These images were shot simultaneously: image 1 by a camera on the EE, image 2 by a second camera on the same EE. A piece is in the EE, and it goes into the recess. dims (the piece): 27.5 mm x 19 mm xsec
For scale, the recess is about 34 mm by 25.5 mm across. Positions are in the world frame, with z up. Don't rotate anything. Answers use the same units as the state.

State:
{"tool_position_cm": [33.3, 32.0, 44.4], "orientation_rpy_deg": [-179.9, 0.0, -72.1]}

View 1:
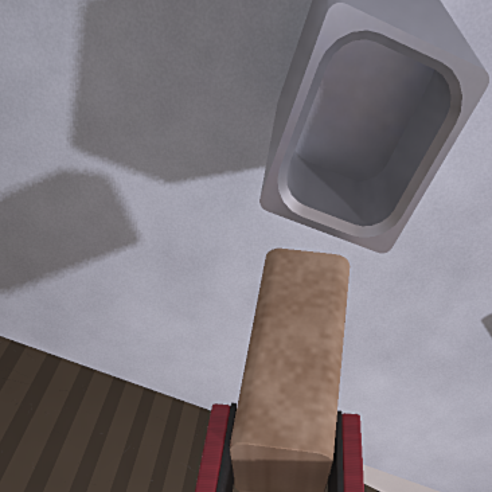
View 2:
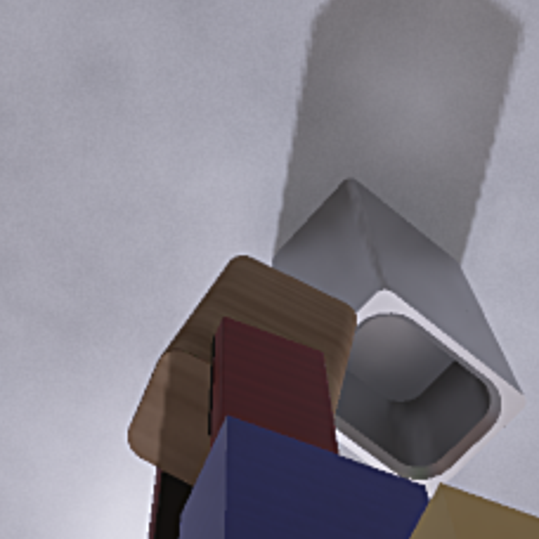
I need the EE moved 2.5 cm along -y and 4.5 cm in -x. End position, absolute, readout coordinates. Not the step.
[28.8, 29.5, 44.4]
